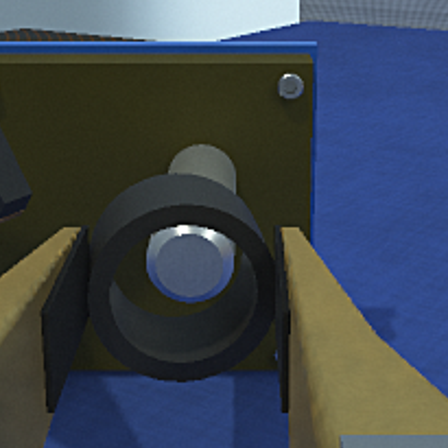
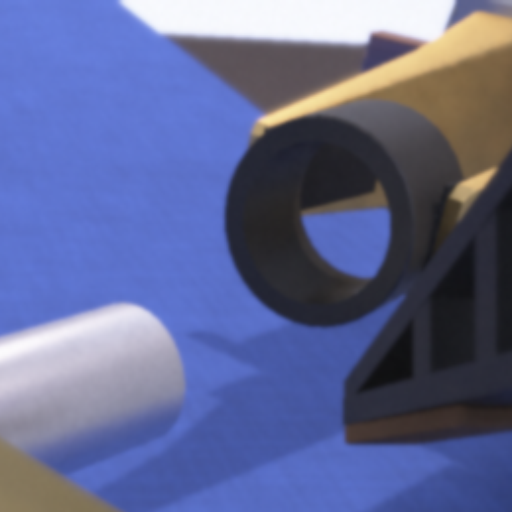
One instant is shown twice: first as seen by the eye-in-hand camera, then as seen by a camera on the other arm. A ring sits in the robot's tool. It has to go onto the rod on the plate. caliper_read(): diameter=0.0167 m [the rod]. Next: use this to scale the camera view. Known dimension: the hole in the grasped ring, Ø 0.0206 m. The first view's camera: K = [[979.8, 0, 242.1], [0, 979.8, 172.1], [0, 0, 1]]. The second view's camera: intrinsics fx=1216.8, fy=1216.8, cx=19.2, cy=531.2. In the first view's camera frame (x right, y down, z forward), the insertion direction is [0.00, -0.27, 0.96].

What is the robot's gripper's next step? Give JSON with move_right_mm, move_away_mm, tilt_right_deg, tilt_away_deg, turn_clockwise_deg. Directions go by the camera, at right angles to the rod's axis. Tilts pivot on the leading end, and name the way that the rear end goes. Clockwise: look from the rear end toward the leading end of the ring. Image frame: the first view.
{"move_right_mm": 2.4, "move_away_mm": 12.8, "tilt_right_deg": -8, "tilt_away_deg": 1, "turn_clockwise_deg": 0}

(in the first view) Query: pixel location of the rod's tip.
(189, 265)

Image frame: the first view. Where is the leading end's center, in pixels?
(176, 255)

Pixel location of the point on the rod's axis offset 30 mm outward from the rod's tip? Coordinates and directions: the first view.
(179, 334)

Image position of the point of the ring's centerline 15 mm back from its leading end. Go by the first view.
(184, 293)

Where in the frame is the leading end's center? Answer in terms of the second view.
(313, 225)

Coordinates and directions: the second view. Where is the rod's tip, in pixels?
(142, 369)

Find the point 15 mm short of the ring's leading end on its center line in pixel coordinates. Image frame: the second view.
(366, 203)

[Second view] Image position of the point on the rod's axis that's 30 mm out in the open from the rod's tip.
(295, 317)

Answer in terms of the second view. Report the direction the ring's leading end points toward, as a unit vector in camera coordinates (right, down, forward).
[-0.64, 0.36, -0.67]

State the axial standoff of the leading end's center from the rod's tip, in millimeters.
29.1 mm

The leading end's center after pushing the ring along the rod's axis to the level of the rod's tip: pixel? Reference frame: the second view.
(159, 266)

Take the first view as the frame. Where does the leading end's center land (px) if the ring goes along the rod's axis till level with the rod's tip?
(186, 199)

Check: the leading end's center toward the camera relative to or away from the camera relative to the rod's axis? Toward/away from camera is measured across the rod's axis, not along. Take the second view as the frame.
Toward

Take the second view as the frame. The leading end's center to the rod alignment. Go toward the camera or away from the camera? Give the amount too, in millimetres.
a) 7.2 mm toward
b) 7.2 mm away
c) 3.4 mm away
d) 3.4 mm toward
b

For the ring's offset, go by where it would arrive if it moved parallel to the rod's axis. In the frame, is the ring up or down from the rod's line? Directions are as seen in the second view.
It's up from the line in the frame.

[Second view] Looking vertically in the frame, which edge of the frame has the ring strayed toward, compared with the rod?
The top edge

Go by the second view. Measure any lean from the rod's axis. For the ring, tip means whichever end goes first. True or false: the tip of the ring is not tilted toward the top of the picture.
True

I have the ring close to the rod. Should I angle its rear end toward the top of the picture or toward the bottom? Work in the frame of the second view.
Bottom

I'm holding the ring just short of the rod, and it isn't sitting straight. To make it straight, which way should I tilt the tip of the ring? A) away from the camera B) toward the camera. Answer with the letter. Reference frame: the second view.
A

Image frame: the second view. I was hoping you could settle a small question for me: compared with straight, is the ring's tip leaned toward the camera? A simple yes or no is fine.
Yes
